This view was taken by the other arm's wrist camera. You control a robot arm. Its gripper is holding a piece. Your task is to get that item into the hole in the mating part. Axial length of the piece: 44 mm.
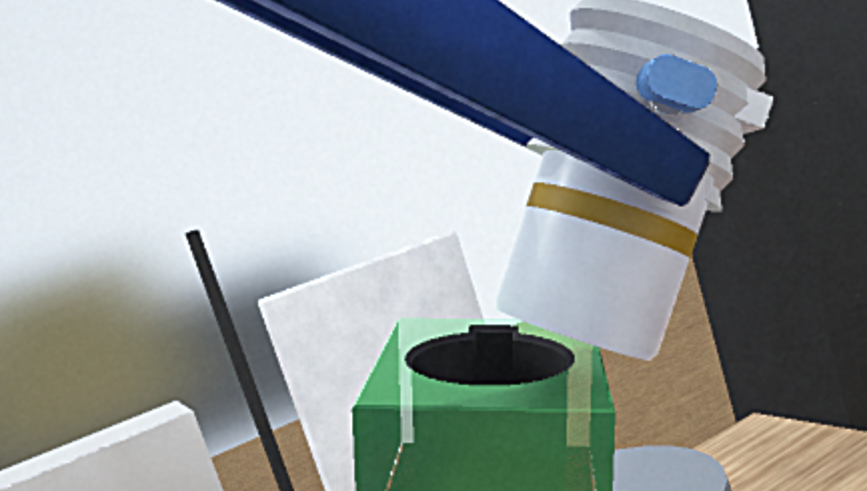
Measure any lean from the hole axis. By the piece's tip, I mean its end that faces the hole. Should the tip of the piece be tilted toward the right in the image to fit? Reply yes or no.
yes
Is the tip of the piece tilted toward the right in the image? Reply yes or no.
no
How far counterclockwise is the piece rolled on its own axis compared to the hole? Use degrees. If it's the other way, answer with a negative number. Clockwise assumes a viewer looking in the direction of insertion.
+7.4
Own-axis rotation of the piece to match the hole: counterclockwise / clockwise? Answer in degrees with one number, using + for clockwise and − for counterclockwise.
+7.4
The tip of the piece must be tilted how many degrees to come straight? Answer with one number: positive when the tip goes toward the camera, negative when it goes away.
-13.3°
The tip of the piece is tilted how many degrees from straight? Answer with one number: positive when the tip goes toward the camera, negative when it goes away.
+13.3°
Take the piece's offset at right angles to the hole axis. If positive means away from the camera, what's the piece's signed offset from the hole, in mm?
-9.2 mm
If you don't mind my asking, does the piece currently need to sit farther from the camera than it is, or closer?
farther
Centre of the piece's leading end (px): x=573, y=334
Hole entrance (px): x=489, y=356
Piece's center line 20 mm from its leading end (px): x=618, y=197
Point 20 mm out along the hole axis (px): x=489, y=226
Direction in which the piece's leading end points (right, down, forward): [-0.31, 0.95, 0.03]
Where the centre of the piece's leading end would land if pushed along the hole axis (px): x=572, y=378
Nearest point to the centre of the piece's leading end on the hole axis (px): x=489, y=315
